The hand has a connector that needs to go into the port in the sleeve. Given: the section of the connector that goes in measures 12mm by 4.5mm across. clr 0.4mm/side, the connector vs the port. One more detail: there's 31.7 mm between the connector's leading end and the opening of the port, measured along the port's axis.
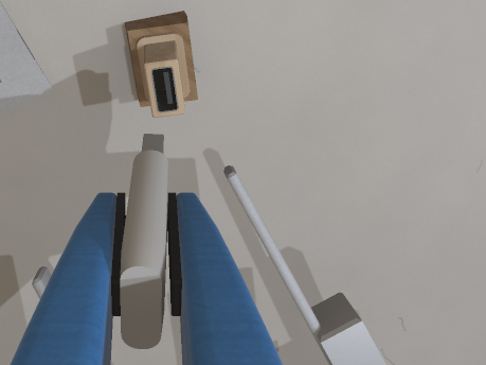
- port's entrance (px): (164, 89)
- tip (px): (153, 156)
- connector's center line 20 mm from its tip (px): (149, 211)
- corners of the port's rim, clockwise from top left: (151, 69), (171, 67), (177, 109), (158, 111)
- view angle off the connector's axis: 32.0°
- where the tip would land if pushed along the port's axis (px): (152, 91)
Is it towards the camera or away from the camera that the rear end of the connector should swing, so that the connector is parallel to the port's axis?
away
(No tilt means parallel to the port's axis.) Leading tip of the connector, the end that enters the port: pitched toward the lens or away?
Away
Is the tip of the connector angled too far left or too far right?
Too far right
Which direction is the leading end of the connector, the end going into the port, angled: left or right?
right
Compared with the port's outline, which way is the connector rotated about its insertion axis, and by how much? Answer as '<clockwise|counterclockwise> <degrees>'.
clockwise 8.4
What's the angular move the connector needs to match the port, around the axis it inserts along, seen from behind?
8.4 degrees counterclockwise
